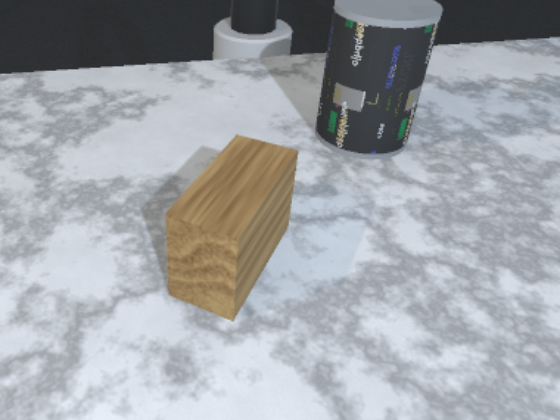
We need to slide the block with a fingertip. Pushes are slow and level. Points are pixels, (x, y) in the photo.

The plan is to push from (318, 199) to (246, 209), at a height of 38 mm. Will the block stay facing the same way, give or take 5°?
No.
